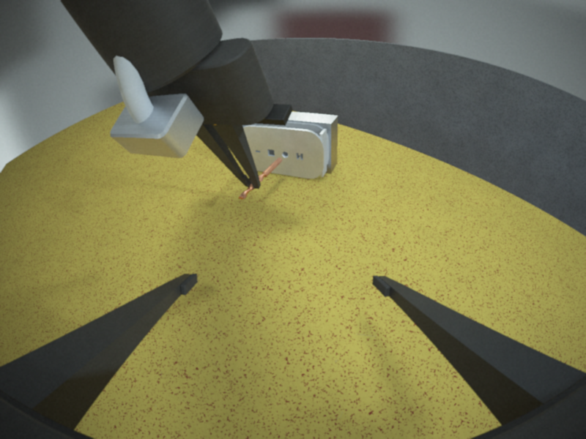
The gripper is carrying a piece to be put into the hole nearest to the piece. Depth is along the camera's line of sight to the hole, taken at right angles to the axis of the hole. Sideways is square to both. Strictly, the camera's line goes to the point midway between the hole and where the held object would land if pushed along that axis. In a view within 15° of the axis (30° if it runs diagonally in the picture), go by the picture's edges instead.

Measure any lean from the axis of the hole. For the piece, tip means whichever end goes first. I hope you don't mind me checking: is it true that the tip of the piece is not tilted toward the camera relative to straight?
No

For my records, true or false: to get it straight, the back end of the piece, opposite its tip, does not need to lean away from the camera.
True

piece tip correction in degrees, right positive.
-2

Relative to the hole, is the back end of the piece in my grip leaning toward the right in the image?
No

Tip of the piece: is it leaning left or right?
Right.
